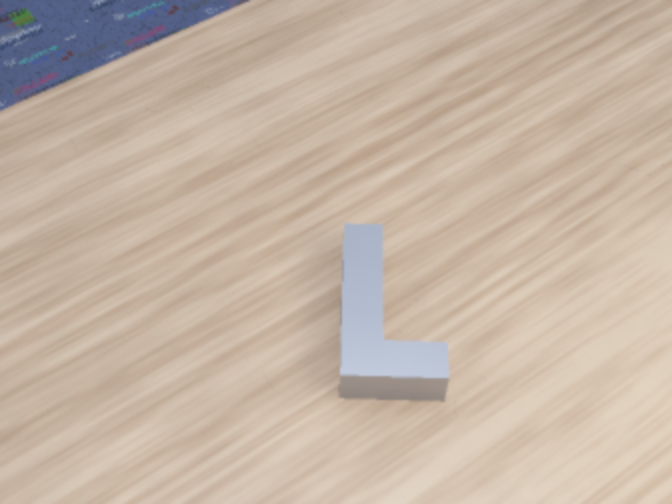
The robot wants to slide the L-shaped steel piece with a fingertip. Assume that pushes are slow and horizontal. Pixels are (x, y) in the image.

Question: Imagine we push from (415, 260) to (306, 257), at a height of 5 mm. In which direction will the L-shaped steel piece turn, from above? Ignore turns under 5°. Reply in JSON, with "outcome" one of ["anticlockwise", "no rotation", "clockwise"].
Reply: {"outcome": "anticlockwise"}
